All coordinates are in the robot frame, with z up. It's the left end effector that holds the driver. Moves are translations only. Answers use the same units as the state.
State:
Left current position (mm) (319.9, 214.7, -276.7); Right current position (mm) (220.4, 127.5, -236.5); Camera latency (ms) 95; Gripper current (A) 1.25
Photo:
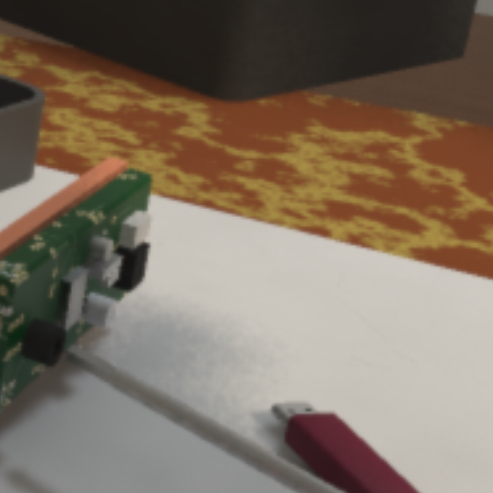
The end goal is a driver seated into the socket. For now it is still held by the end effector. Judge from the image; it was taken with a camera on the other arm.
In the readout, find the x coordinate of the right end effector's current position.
220.4 mm

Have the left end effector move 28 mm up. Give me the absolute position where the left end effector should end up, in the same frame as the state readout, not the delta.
(319.9, 214.7, -248.7)
